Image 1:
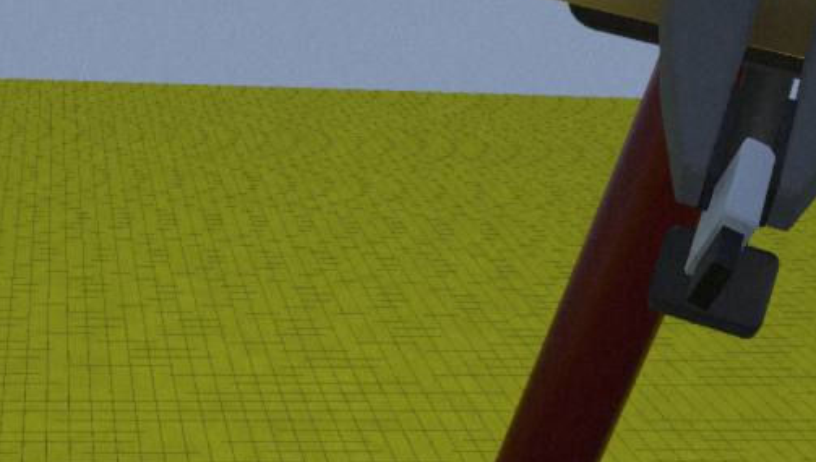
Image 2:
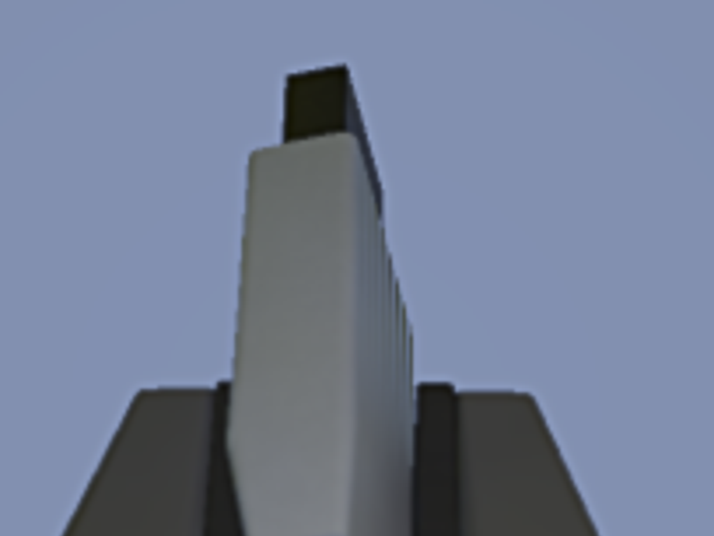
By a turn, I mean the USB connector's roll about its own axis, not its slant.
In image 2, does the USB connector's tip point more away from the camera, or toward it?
away
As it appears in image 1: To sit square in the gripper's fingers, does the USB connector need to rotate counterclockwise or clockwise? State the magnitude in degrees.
counterclockwise, 13 degrees
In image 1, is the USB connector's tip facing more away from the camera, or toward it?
toward
